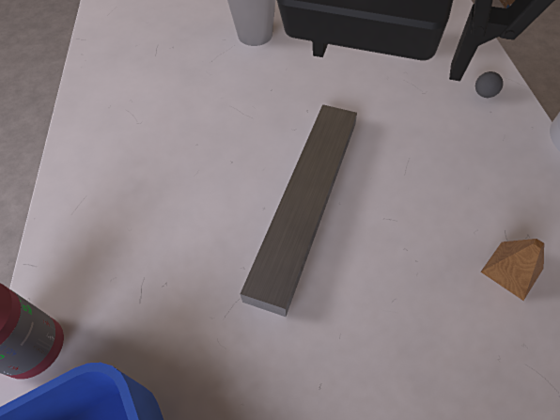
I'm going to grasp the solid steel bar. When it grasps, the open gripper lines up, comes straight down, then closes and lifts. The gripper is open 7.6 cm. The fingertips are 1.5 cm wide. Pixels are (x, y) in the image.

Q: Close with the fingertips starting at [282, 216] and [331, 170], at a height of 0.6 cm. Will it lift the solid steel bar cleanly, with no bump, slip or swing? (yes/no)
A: no
